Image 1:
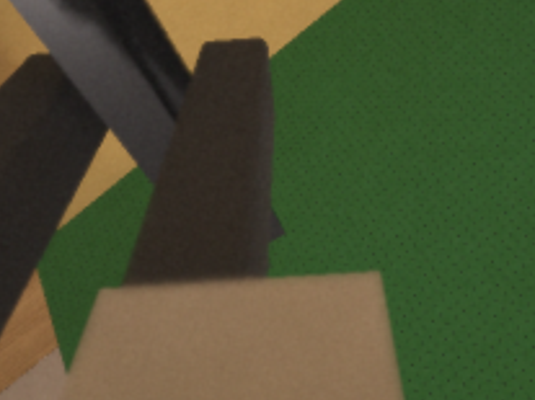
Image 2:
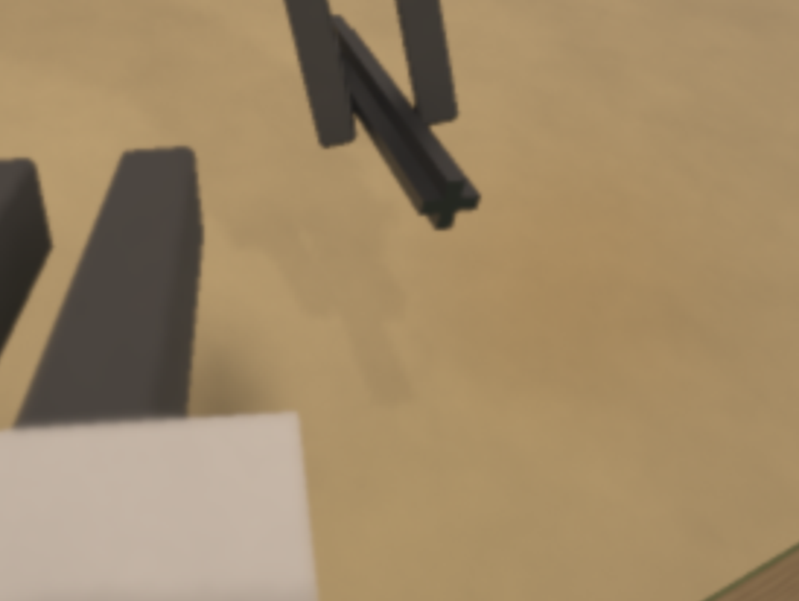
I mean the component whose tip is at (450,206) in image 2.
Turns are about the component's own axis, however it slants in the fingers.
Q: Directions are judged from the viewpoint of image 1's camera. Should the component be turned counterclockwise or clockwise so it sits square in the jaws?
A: clockwise

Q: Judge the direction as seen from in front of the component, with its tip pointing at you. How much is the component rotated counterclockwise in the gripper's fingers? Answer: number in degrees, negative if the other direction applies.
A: -19.8

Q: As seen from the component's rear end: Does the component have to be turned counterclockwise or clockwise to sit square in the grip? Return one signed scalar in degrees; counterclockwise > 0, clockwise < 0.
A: -19.8
